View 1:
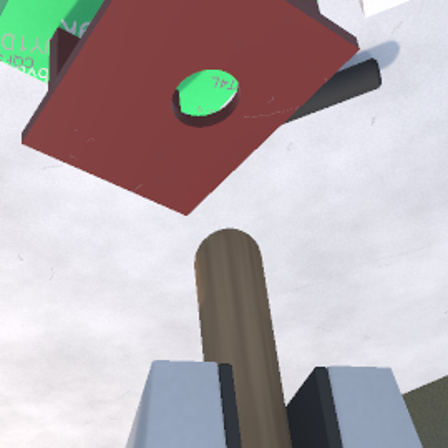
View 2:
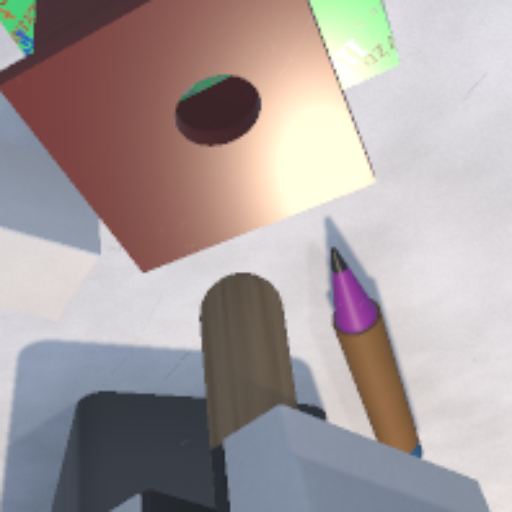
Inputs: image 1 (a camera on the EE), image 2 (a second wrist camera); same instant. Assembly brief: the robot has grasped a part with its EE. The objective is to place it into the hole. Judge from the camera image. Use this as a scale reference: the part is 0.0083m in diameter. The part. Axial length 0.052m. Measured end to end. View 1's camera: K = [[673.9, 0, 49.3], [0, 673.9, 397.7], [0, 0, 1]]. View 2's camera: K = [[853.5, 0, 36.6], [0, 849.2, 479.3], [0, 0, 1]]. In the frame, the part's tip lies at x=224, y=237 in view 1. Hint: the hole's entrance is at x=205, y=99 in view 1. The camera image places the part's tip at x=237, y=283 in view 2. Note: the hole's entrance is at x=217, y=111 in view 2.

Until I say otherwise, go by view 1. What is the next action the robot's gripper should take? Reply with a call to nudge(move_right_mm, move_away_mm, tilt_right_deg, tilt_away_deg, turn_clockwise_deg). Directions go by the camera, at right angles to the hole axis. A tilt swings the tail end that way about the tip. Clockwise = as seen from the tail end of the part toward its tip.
nudge(-0.2, 0.0, 0, 0, 0)
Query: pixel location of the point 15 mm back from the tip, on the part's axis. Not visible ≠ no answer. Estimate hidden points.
x=236, y=334
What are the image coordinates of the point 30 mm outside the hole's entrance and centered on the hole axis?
x=225, y=259
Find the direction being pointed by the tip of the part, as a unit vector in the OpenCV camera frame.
[0.02, -0.89, 0.46]
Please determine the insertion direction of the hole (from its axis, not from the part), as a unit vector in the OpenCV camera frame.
[0.02, -0.89, 0.46]
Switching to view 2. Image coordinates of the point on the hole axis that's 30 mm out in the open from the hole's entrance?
x=240, y=311
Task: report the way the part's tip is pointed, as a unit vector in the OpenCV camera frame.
[0.02, -0.89, 0.46]
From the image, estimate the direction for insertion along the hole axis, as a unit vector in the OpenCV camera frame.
[0.02, -0.89, 0.46]
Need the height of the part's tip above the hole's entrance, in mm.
26.4
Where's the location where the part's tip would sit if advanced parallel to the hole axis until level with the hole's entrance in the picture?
x=218, y=110
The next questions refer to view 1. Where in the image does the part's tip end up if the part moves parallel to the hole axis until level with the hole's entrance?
x=206, y=99
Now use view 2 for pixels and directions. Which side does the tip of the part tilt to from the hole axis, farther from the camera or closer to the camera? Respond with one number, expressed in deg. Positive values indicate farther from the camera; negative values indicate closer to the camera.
0
